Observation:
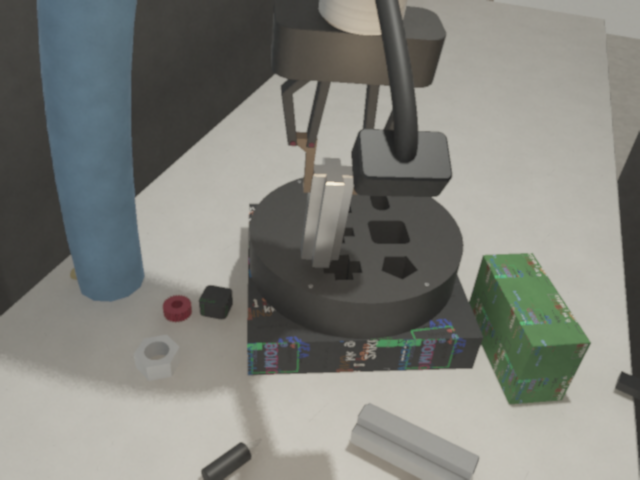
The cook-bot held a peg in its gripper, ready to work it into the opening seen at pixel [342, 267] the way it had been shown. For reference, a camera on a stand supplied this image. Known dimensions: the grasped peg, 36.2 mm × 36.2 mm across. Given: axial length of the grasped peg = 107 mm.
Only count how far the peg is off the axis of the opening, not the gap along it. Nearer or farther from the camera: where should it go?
nearer
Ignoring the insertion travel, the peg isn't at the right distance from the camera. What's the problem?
It's too far from the camera.
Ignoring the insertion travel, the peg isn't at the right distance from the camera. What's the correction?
Bring it closer to the camera.
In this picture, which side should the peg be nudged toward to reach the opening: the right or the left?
It should be nudged toward the right.
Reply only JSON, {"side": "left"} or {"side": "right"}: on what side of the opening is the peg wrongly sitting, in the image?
{"side": "left"}
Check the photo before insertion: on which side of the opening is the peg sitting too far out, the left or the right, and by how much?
The left, 24 mm
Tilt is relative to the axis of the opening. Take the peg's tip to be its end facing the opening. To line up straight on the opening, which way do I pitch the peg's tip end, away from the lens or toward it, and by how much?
Toward the lens, 7°
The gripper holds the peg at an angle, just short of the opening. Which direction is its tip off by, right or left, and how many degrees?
Left, 4 degrees
